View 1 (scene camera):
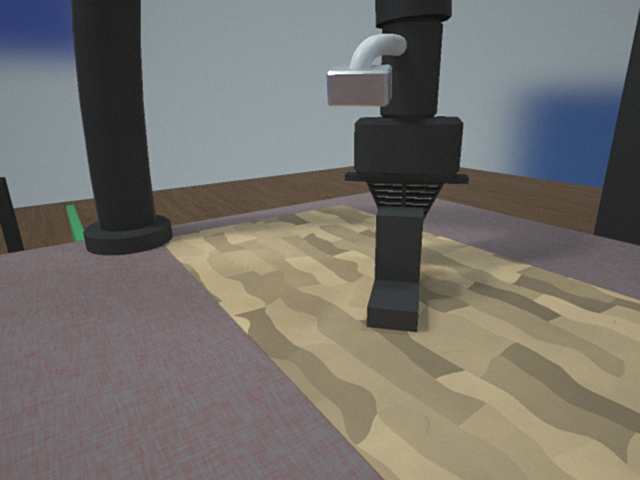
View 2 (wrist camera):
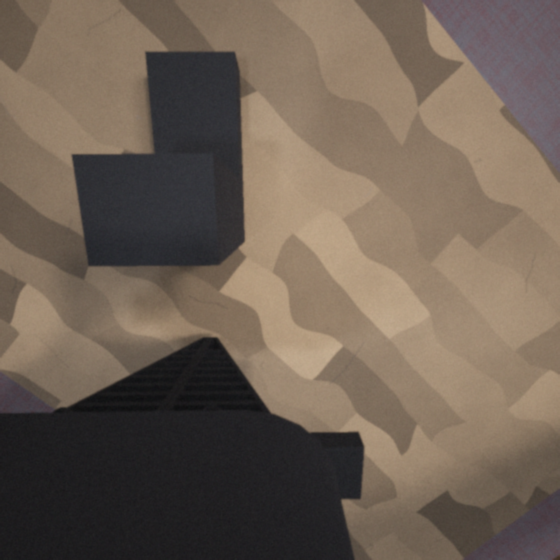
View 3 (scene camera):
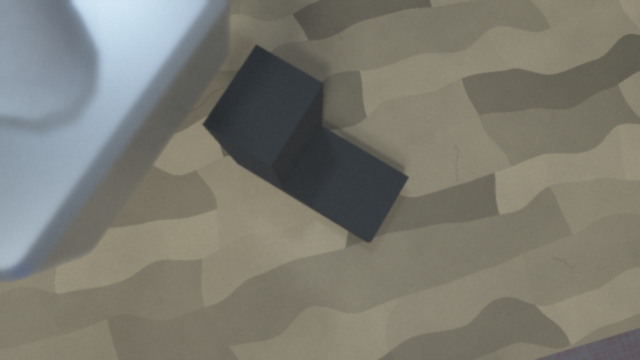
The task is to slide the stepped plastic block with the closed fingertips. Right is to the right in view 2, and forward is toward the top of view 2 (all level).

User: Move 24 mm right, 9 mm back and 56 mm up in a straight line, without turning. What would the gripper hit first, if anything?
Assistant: Nothing
